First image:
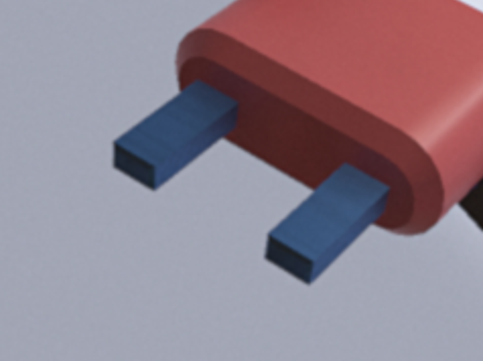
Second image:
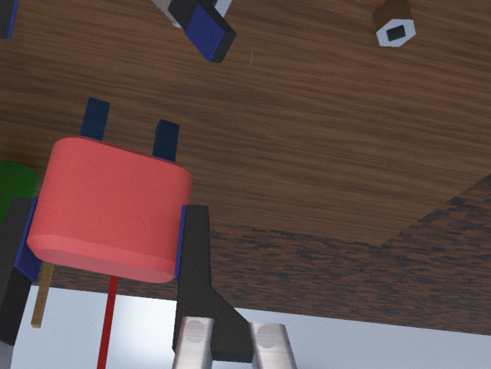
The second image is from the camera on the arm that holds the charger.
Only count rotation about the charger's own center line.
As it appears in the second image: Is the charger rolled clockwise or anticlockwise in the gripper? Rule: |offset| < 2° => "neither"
Clockwise

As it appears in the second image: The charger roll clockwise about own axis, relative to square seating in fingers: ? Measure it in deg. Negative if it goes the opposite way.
26

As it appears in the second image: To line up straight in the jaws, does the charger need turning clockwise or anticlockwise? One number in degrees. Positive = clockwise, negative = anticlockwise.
-26
